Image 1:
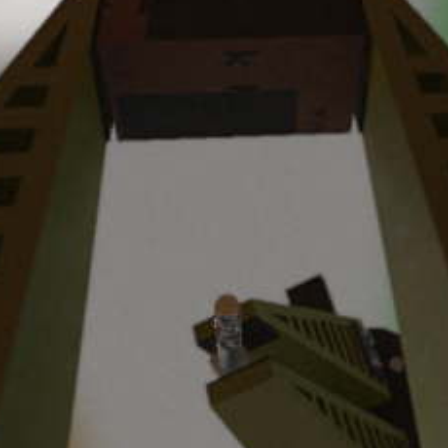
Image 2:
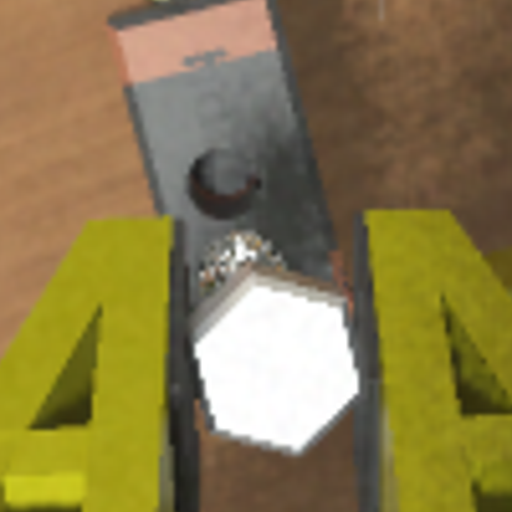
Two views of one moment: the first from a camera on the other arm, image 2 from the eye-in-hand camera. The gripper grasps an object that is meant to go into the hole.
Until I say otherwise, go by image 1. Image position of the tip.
[226, 304]

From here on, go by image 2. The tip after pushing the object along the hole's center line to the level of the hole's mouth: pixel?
[231, 151]

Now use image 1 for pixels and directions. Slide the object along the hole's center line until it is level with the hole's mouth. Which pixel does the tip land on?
[215, 104]

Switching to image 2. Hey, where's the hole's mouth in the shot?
[223, 183]

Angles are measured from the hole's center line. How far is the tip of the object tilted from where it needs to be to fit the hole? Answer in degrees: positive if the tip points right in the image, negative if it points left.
-3°

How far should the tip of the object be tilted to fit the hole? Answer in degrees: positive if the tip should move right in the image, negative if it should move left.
+3°

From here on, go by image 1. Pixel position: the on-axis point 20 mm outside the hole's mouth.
[235, 169]

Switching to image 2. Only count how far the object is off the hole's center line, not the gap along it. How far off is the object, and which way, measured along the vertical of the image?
3.2 mm toward the top

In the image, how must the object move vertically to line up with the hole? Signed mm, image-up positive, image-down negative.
-3.2 mm

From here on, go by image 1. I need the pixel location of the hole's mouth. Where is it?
[233, 96]

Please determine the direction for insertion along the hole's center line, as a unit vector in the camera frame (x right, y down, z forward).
[-0.01, -0.71, -0.70]

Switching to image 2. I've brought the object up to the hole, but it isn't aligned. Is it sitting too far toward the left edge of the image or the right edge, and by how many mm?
The right edge, 0.8 mm

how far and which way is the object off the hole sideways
0.8 mm right

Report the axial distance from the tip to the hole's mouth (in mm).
68.0 mm

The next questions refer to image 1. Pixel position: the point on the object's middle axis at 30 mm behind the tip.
[231, 368]

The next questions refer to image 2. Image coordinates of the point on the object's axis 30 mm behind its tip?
[277, 366]

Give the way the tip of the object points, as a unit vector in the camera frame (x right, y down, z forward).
[-0.12, -0.25, 0.96]

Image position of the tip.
[241, 273]
